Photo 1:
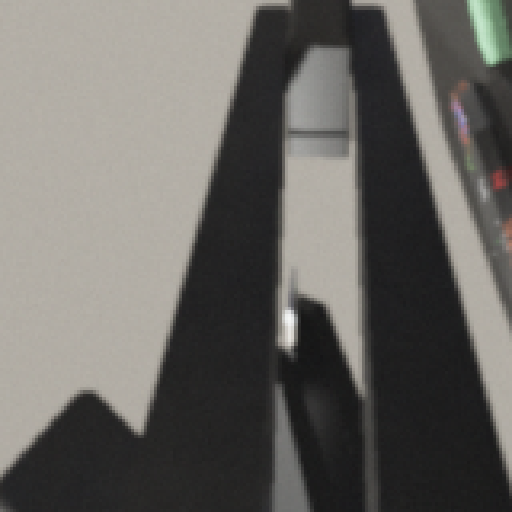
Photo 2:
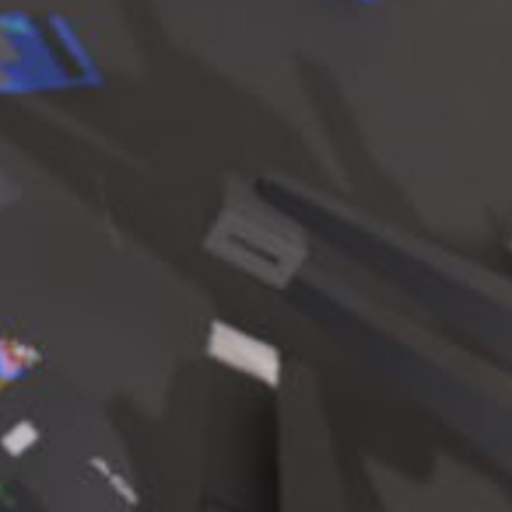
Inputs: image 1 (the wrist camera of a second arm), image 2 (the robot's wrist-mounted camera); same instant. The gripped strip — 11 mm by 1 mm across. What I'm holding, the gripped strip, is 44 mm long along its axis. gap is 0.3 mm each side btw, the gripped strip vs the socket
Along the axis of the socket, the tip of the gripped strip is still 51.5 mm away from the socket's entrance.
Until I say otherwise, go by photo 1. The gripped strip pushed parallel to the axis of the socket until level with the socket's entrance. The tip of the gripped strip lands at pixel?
[286, 96]

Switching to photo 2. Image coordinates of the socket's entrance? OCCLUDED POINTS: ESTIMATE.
[252, 250]

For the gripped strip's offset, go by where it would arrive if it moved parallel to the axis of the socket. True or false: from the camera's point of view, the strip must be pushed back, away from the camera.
True

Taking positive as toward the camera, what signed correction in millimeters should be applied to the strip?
-8 mm

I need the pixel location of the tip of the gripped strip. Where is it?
[243, 338]

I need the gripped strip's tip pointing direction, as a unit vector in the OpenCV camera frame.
[0.03, -0.47, 0.88]

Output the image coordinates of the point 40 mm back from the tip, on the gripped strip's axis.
[239, 493]

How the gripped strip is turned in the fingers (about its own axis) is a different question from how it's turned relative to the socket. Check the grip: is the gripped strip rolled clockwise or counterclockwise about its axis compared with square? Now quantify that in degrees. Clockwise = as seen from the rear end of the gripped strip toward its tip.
Clockwise, 27.8°

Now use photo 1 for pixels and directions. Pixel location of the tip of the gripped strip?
[291, 289]

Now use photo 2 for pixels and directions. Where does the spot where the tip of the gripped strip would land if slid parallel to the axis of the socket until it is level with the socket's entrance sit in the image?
[246, 215]

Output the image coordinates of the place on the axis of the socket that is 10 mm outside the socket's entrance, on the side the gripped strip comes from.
[252, 271]

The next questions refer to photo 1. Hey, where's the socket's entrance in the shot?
[320, 116]

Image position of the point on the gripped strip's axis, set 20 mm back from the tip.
[293, 349]

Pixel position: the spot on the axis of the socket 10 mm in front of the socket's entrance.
[320, 159]

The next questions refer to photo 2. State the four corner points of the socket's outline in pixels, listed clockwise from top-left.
[230, 233], [279, 260], [275, 266], [226, 239]
